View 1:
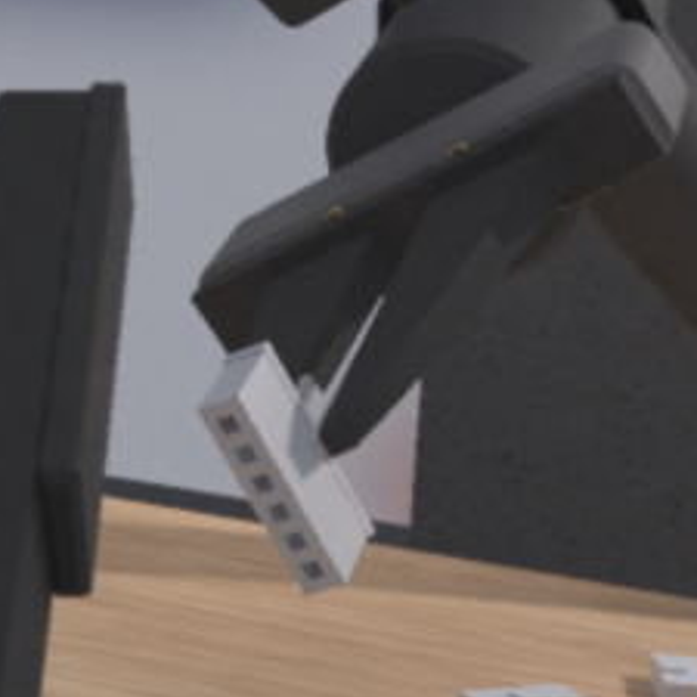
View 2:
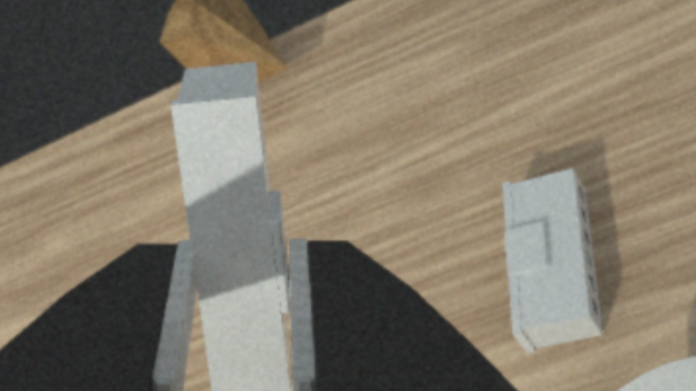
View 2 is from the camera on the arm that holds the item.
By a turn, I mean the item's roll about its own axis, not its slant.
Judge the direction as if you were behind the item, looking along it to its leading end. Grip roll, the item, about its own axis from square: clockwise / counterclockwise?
Counterclockwise
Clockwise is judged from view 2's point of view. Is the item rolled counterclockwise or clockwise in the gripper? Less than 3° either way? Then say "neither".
Counterclockwise
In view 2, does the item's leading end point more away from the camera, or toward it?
Away
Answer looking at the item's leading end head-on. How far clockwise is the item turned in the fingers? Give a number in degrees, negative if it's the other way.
5
